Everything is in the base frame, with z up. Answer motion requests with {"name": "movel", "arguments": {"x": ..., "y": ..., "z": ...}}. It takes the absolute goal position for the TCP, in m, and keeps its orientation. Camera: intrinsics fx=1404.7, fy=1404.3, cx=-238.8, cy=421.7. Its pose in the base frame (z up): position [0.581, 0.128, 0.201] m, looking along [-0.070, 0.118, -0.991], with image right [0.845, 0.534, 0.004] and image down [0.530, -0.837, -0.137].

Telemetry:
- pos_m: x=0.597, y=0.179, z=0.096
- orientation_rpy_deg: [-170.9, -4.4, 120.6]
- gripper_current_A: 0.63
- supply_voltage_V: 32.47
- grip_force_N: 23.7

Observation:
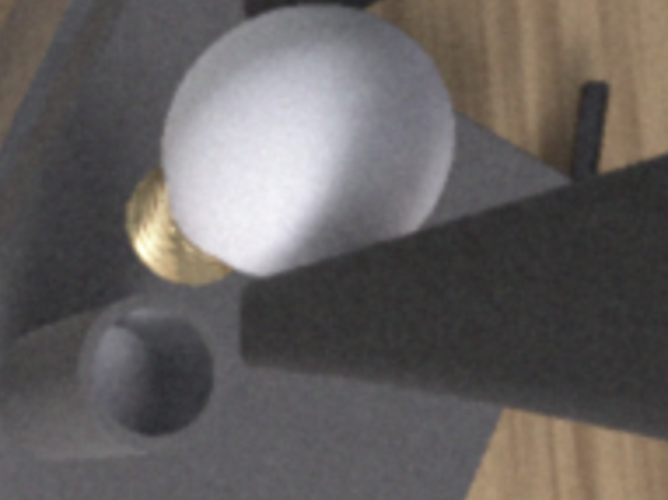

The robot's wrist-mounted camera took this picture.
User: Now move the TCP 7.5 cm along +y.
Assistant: {"name": "movel", "arguments": {"x": 0.597, "y": 0.254, "z": 0.096}}

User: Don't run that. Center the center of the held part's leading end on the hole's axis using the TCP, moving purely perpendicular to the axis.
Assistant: {"name": "movel", "arguments": {"x": 0.605, "y": 0.169, "z": 0.095}}
